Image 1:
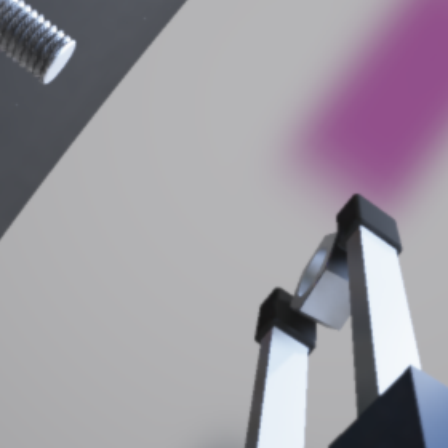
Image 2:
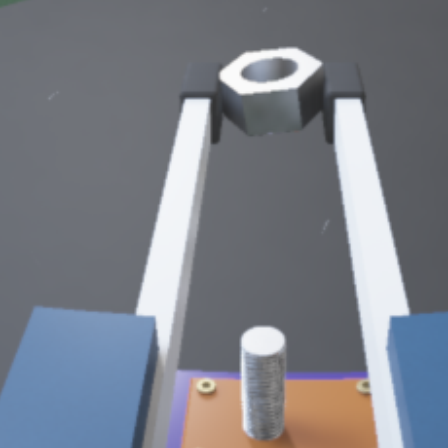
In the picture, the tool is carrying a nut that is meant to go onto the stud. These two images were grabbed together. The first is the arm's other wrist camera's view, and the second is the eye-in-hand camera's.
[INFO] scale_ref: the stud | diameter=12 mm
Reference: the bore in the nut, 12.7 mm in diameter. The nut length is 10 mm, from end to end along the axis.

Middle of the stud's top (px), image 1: [60, 63]
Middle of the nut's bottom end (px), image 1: [312, 270]
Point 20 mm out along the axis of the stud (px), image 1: [131, 117]
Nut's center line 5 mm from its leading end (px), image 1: [332, 280]
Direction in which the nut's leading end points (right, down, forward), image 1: [-0.87, -0.49, -0.10]
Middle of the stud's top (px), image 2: [263, 340]
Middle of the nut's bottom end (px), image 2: [275, 111]
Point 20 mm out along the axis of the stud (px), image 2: [262, 285]
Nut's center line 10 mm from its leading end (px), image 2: [269, 70]
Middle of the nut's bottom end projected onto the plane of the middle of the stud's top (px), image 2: [275, 349]
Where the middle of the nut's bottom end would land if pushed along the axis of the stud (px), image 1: [47, 77]
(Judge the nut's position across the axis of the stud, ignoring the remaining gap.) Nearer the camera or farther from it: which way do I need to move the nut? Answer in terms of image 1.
Farther from it.
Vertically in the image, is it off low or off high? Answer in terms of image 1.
Low
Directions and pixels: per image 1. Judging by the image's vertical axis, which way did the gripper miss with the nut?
Down
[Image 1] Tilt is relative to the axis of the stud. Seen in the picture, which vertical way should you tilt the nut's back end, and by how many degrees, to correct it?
Down, 7°
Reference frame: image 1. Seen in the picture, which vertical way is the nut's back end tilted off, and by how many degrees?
Up, 7°
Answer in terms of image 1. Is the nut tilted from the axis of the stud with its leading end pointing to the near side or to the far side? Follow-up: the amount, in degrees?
4° to the far side
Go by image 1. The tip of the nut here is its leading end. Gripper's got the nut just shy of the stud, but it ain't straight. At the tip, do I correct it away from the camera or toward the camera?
Toward
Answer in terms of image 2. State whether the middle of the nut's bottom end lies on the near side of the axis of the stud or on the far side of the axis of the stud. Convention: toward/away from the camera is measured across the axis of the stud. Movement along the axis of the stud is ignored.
Near side
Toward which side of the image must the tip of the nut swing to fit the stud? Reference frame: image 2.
Left
